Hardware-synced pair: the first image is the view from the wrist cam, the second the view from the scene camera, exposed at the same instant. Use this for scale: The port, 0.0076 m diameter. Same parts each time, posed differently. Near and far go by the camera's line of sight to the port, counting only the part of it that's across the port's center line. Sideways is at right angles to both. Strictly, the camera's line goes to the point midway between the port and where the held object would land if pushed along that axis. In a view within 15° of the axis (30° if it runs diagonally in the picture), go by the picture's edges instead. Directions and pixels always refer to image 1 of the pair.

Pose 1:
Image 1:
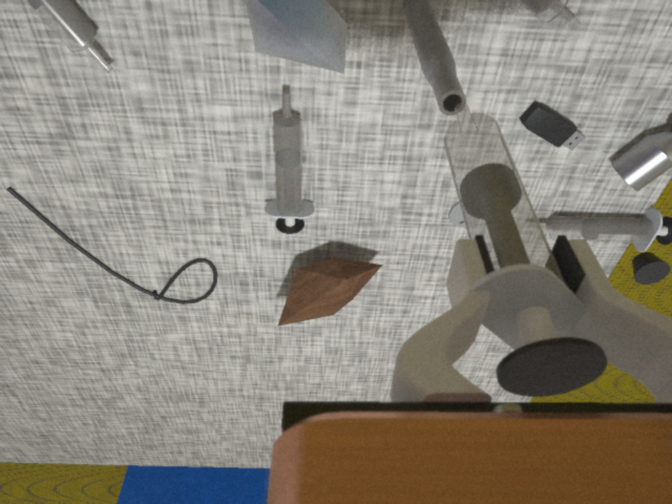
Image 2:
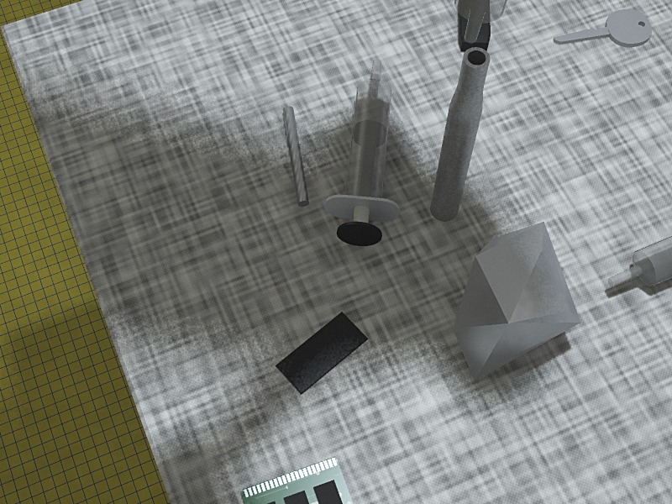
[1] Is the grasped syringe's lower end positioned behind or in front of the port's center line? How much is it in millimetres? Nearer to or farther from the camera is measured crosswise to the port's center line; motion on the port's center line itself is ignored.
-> in front, 4.6 mm

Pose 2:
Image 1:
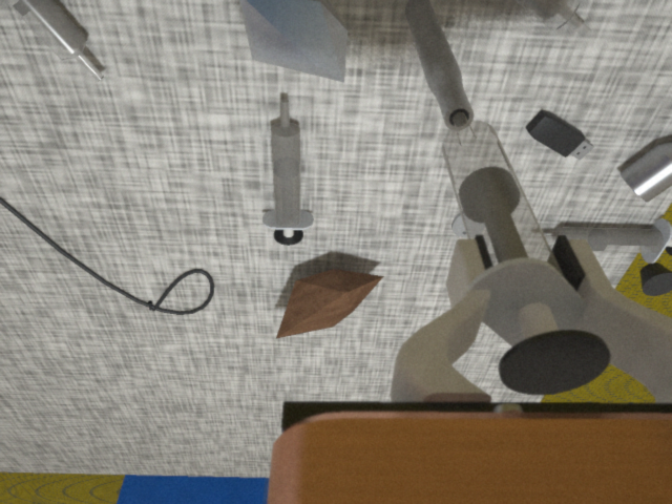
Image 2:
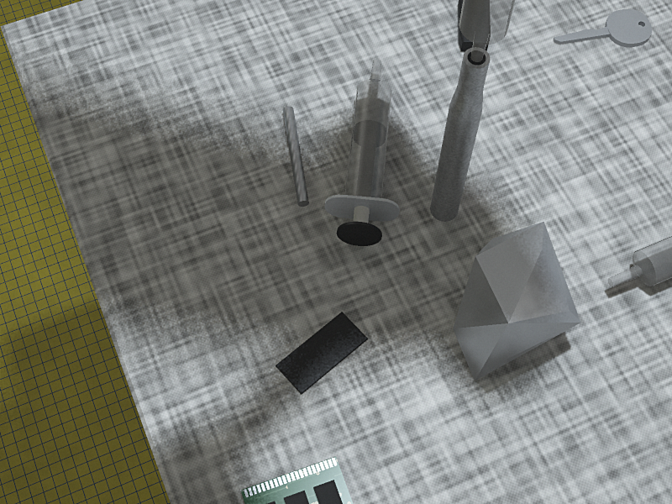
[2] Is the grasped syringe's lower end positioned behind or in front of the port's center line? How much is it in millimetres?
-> 0.0 mm

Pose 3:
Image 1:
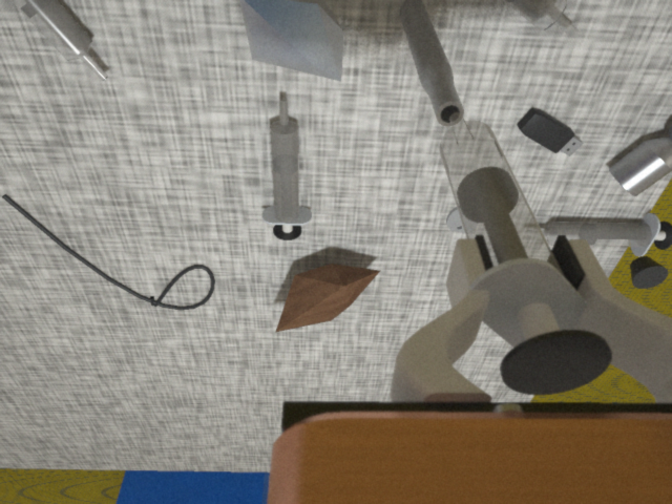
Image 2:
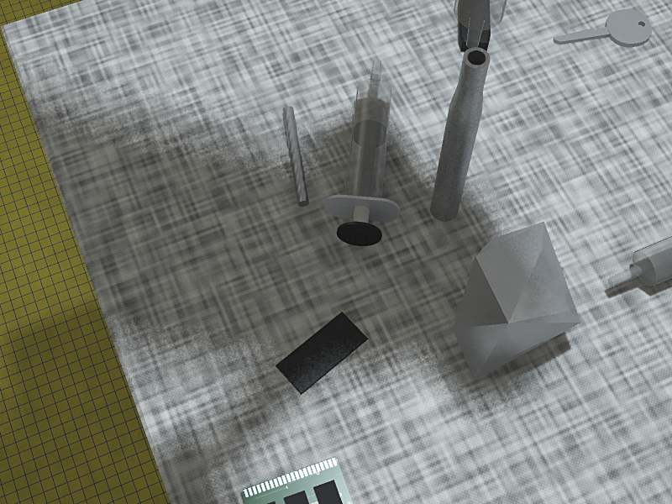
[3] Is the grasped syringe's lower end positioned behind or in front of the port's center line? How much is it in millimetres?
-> in front, 3.5 mm

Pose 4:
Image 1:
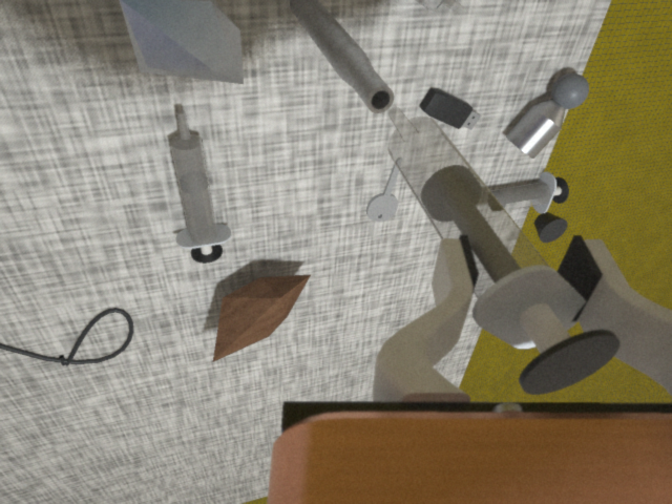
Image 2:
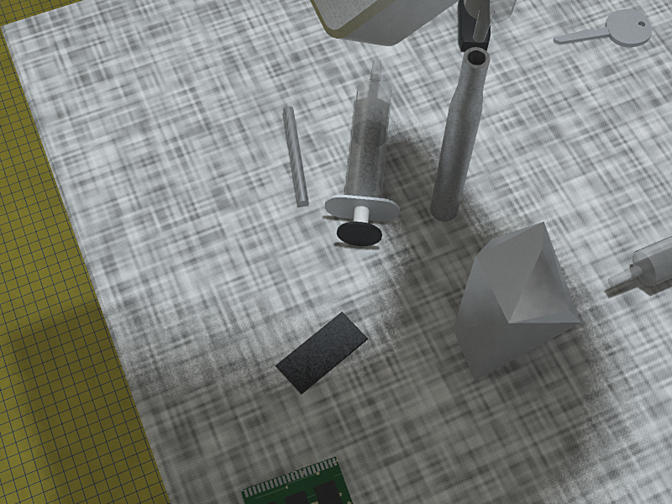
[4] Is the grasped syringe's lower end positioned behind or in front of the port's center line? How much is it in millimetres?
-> behind, 1.3 mm

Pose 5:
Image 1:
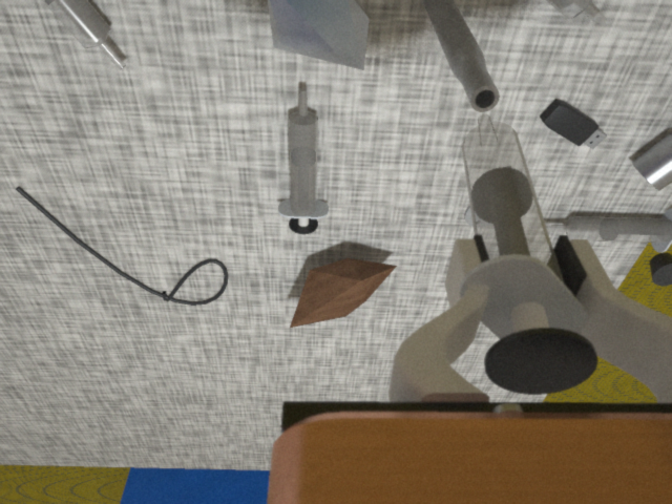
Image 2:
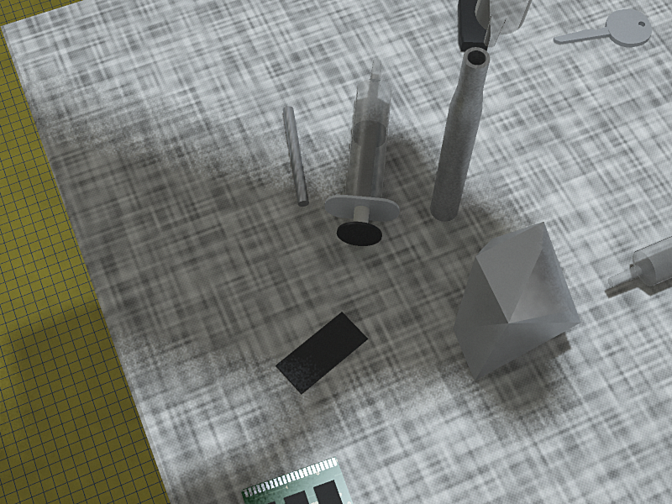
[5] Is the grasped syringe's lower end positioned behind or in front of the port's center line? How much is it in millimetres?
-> behind, 1.8 mm
